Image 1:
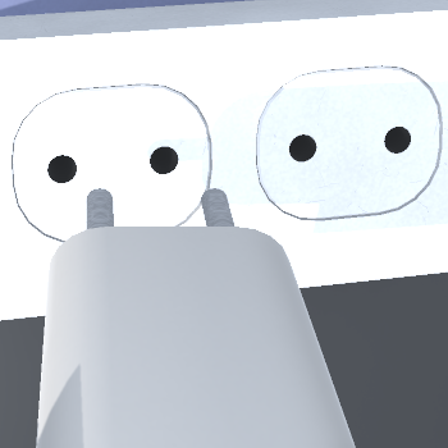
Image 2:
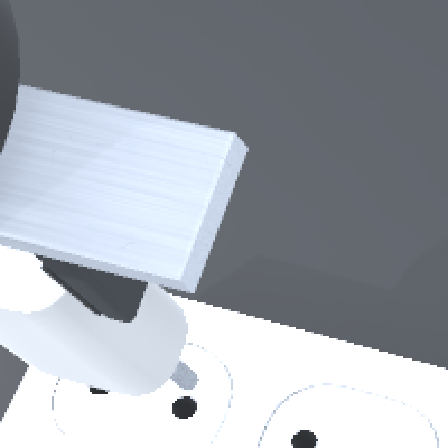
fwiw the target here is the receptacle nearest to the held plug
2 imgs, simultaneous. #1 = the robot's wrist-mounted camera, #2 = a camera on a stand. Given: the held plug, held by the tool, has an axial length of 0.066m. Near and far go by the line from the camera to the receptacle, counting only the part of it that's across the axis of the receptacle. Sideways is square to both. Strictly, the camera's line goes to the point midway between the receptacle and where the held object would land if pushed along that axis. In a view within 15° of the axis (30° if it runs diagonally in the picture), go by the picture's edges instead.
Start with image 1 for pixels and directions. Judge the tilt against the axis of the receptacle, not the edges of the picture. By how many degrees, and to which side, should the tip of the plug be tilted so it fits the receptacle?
11° to the left
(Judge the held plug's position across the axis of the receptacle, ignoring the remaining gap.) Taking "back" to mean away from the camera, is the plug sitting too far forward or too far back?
too far back
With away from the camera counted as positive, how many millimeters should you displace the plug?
-2.5 mm
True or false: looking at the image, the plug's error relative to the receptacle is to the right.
True
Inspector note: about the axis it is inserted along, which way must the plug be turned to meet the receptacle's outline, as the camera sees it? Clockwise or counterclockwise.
counterclockwise
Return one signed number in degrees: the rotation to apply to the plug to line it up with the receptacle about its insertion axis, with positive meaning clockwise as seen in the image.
-2
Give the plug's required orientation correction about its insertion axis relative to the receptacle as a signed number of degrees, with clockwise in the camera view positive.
-2°
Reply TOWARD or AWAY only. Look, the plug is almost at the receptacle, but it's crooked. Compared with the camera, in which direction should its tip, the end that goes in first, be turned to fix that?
AWAY
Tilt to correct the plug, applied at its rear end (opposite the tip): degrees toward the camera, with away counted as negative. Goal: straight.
10°
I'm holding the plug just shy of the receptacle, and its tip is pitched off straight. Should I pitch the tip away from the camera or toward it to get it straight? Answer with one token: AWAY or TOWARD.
AWAY
